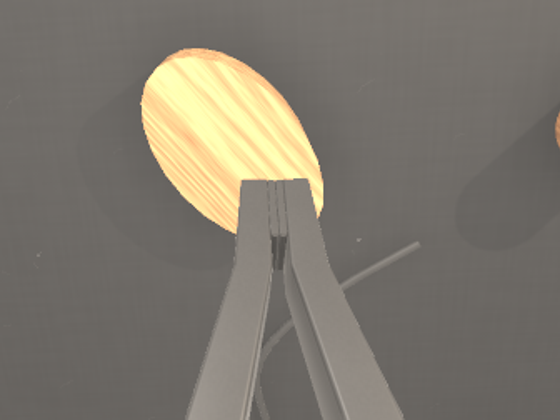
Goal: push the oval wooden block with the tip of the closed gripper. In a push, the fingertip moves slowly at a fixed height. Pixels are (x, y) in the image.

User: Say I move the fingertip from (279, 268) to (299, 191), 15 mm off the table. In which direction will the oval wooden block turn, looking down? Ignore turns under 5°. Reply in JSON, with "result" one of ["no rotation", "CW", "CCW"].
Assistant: {"result": "CCW"}

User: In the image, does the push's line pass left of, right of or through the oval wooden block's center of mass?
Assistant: Right of it

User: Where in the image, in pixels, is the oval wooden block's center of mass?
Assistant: (235, 144)

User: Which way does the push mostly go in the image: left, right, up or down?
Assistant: up
